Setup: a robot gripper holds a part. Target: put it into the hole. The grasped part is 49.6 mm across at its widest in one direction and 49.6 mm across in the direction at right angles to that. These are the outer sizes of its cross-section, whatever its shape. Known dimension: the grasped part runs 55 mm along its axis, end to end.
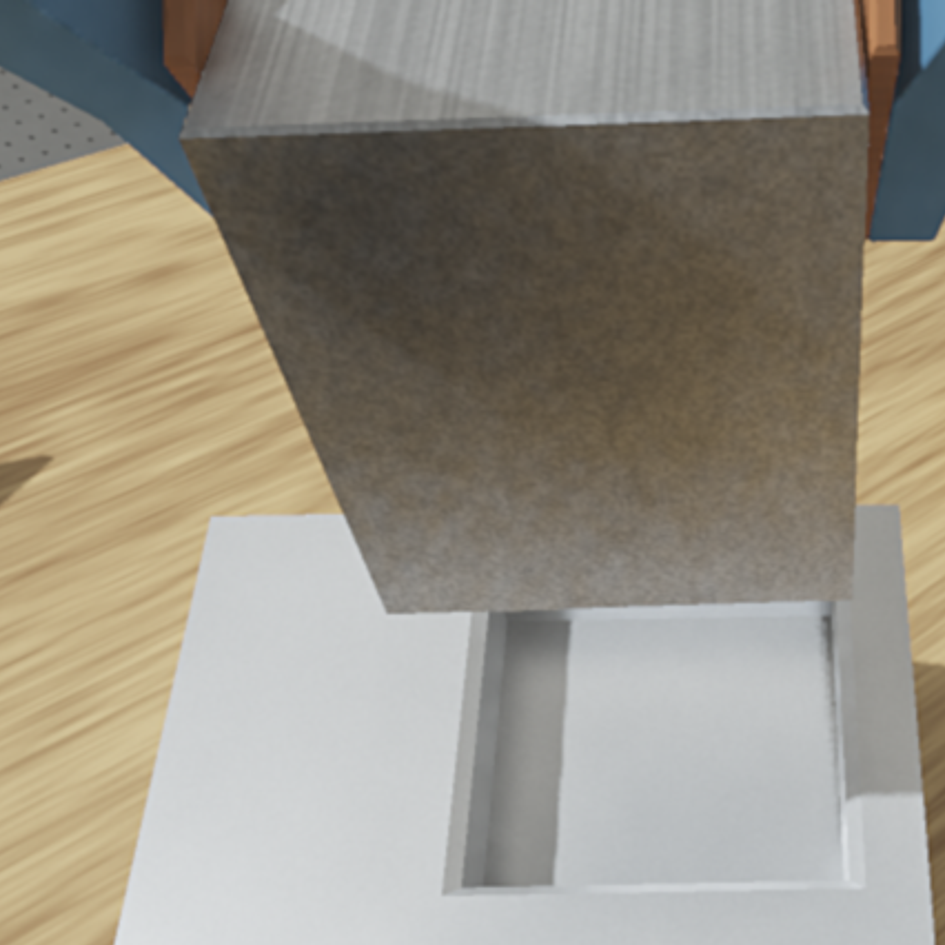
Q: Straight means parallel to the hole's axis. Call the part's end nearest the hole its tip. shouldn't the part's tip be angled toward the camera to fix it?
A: no
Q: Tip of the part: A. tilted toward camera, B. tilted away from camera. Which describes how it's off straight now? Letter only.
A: A
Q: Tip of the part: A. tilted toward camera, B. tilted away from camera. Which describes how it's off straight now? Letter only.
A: A
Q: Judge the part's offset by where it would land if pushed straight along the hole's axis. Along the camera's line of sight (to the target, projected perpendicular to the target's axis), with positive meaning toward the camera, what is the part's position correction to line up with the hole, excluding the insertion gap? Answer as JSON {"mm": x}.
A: {"mm": 10}
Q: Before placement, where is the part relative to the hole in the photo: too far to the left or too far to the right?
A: It's too far to the right.
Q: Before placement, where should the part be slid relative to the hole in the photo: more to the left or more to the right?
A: It should be slid more to the left.
